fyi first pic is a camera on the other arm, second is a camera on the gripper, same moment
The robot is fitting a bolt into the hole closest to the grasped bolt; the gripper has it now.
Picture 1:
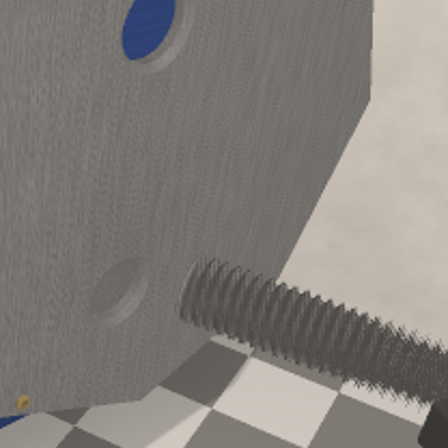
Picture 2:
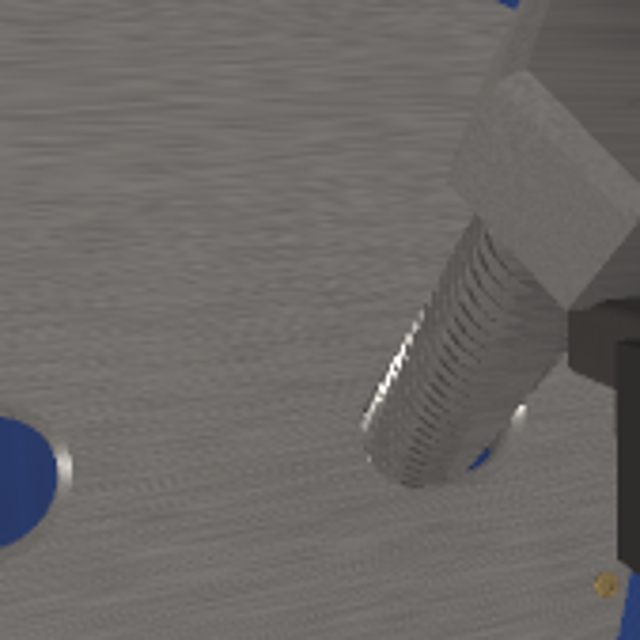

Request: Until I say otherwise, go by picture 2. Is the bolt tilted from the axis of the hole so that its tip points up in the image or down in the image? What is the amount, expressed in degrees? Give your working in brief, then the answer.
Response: Tip at [418, 433]
50 mm back along its center line: [518, 291]
If it were straight, that would be at [549, 435]
The difference has a component of 145.3 px up in the image
At about 8.15 px/mm, that's 145.3 / 8.15 = 17.8 mm
Its tail end leans asin(17.8 / 50) = 21° that way, so its tip points down in the image
Final answer: 21 deg down
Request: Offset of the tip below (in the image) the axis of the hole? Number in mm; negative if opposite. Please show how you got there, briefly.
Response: Tip at [418, 433], hole at [465, 416]
Gap along the axis ≈ 25.6 mm
Pushed straight in, it lands at [374, 432]
Its miss has a component of 15.2 px down in the image
Scale that way ≈ 5.5 px/mm
Offset = 15.2 / 5.5 = 2.8 mm
Final answer: 2.8
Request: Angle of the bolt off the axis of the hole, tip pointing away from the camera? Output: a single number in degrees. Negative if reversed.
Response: 3
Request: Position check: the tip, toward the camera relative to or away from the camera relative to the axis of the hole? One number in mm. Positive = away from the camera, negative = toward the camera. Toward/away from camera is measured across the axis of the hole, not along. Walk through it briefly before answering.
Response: Picture 2: tip at [418, 433], hole at [465, 416]
Picture 1: tip at [189, 286], hole at [120, 292]
Let g be the gap along the axis, d the offset away from picture 2's camera, and s the offset downward in picture 2
s ≈ 2.8 mm
In picture 2 it looks -7.6 mm out along the axis: 0.36 g + 0.93 d - 0.02 s = -7.6
In picture 1 it looks 14.2 mm out along the axis: 0.83 g + 0.33 d - 0.44 s = 14.2
Solving: g = 25.8 mm, d = -18.1 mm
Final answer: -18.1
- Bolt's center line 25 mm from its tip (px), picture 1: [276, 318]
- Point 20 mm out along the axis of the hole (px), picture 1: [166, 327]
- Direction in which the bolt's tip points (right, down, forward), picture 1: [-0.88, -0.36, 0.31]
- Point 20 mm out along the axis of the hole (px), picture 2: [506, 416]
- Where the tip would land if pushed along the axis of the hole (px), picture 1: [126, 242]
